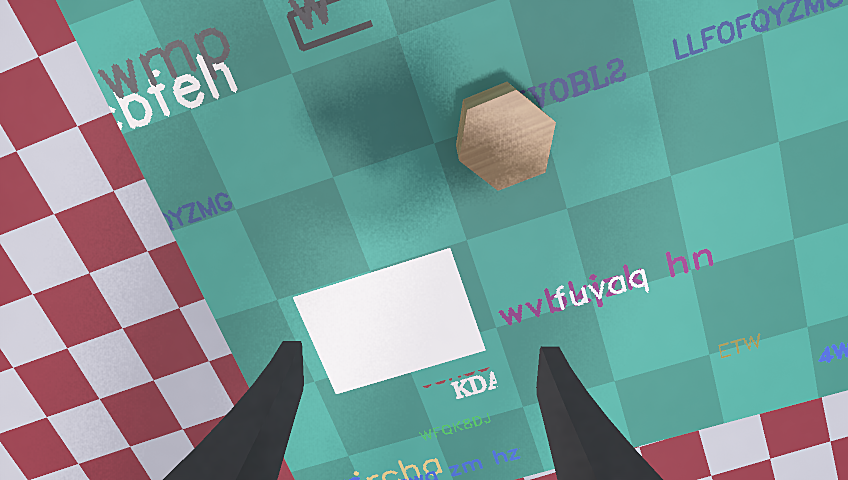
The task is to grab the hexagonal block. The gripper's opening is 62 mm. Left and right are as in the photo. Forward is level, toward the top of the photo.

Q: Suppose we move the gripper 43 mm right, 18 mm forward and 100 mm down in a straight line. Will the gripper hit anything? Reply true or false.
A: false
